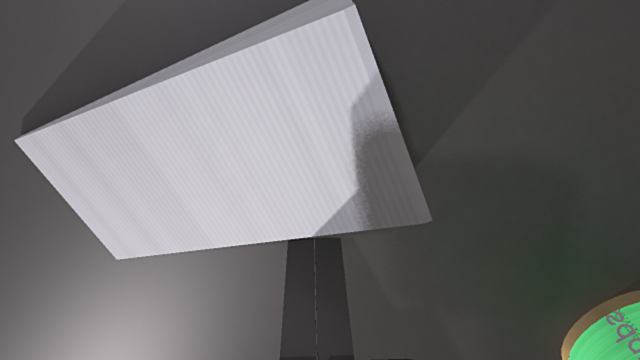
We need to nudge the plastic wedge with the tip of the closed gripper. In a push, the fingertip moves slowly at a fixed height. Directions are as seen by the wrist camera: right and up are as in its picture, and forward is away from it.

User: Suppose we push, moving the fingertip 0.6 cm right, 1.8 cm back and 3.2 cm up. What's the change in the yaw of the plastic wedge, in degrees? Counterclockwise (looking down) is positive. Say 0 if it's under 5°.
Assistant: 24

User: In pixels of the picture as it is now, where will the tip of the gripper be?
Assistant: (338, 151)

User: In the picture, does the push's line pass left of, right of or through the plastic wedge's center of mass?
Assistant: Right of it
